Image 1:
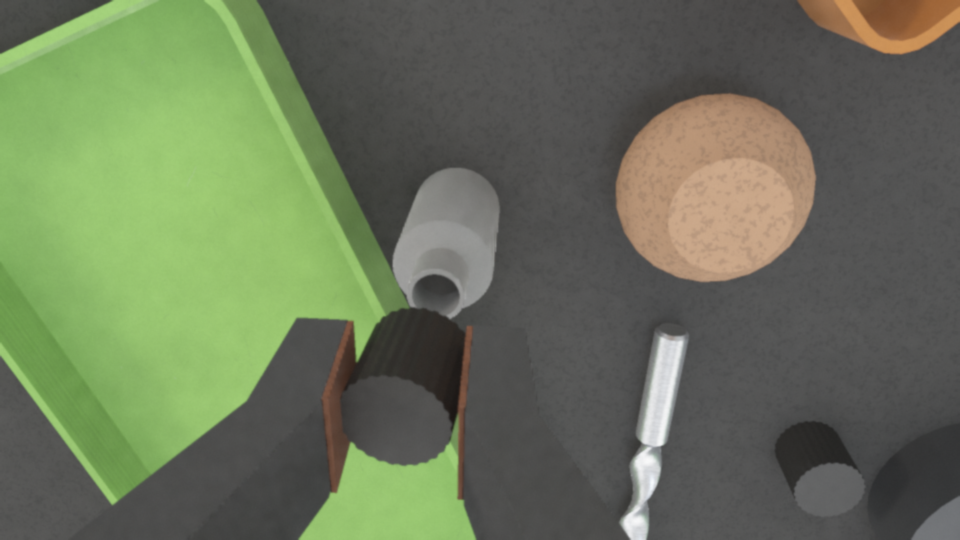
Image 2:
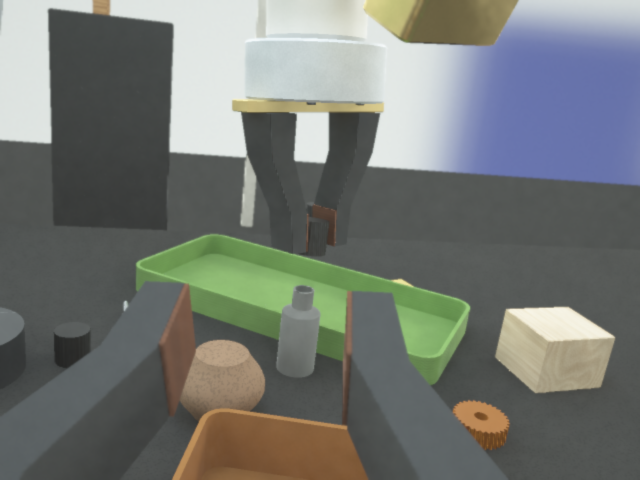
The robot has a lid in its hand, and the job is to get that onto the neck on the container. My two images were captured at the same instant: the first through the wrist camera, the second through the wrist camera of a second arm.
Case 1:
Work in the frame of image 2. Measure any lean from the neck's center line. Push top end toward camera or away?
toward
